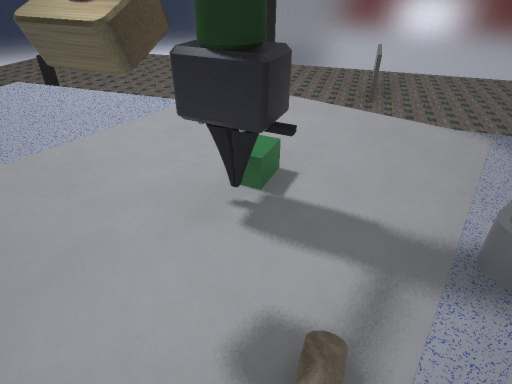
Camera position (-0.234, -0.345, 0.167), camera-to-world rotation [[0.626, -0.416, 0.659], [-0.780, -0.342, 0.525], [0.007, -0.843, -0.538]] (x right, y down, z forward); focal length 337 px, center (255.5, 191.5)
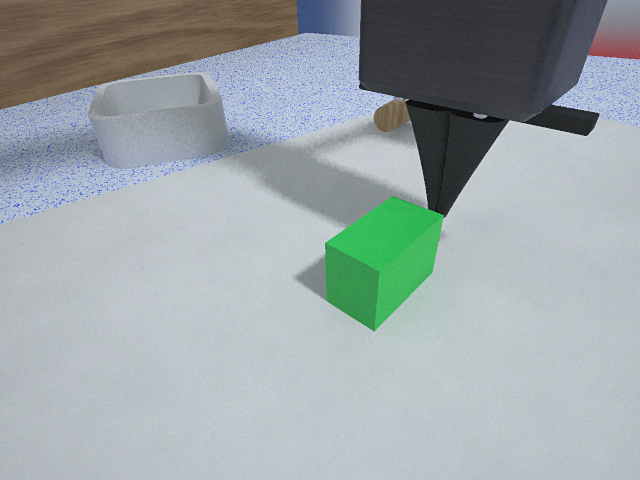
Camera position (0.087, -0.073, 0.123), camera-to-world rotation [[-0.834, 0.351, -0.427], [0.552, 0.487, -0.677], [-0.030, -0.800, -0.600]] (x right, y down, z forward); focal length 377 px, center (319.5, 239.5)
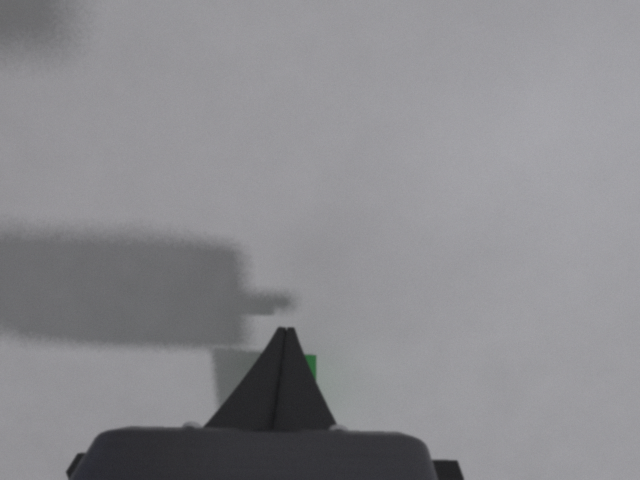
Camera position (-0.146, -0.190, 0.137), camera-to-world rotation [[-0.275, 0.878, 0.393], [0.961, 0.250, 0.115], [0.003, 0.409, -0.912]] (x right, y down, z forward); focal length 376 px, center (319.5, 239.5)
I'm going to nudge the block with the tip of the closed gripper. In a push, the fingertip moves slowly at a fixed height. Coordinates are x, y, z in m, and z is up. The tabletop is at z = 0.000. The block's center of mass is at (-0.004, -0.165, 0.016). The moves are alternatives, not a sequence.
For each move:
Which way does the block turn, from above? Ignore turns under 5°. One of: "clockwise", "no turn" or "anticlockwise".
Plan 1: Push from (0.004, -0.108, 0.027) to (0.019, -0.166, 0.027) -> clockwise
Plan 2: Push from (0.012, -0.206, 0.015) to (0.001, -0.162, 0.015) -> anticlockwise
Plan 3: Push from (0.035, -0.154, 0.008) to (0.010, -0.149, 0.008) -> anticlockwise
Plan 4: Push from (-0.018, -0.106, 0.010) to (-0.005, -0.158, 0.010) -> no turn
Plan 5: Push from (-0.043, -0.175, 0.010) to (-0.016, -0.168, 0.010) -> no turn
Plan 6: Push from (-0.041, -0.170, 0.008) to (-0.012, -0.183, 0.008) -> anticlockwise
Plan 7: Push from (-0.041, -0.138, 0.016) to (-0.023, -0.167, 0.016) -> anticlockwise
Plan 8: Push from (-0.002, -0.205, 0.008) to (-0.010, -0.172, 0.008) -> clockwise
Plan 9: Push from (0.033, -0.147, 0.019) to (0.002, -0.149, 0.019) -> anticlockwise
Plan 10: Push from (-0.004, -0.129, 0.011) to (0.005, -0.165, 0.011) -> clockwise
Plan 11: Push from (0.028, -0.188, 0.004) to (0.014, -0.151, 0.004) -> anticlockwise
